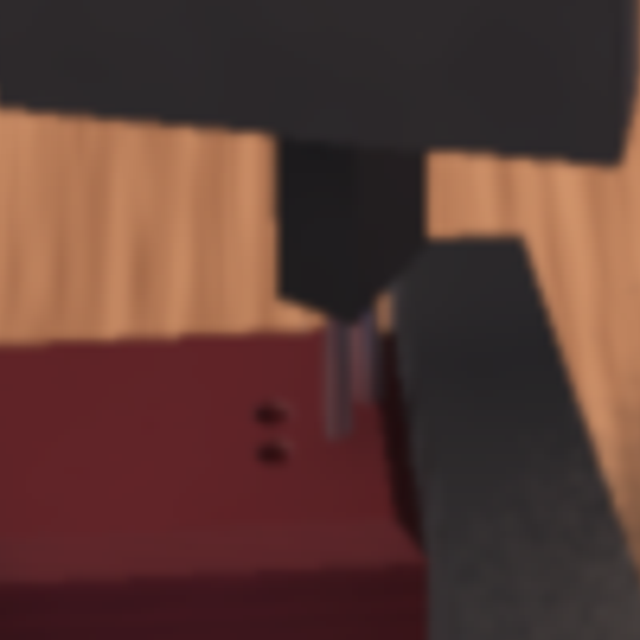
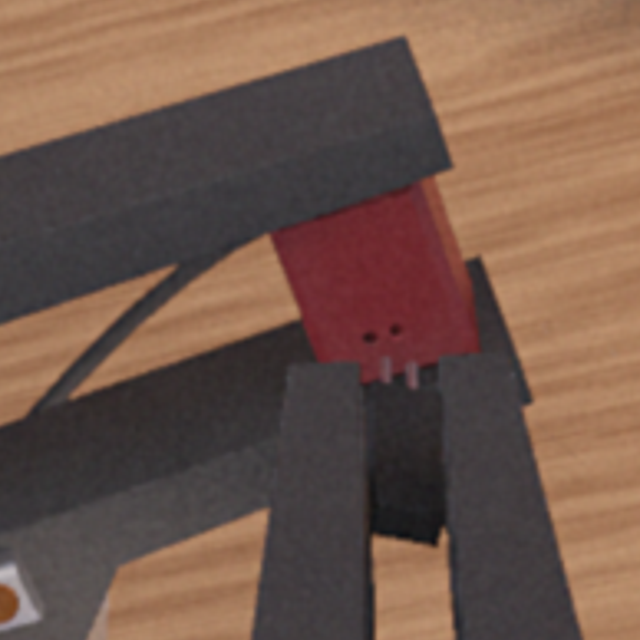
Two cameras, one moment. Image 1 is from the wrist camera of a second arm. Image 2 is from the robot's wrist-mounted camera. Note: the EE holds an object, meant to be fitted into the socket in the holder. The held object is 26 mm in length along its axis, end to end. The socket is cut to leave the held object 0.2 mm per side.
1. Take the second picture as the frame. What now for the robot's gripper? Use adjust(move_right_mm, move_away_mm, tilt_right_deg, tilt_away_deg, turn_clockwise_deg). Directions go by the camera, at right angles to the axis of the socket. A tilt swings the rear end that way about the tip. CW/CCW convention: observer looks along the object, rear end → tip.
adjust(-1.3, -3.0, 0, -1, -32)
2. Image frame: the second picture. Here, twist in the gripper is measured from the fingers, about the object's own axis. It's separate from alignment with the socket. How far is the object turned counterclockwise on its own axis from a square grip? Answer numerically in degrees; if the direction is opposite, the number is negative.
-17
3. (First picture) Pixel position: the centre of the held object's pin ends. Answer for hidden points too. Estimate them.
[352, 414]
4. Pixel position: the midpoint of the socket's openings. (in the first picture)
[273, 431]
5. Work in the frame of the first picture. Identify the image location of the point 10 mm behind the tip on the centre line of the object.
[352, 205]
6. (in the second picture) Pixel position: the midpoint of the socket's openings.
[383, 335]
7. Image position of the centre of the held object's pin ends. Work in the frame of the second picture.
[398, 363]
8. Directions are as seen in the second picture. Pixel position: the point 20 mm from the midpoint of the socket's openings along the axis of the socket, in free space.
[388, 451]
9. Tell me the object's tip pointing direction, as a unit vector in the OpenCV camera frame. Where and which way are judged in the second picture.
[-0.06, -0.43, 0.90]
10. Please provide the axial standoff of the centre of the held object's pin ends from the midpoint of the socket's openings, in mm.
0.3 mm
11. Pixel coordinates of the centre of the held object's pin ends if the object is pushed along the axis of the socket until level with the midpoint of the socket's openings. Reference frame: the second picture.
[398, 361]
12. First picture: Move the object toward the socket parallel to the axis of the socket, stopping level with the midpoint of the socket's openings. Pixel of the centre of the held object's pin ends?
[352, 421]
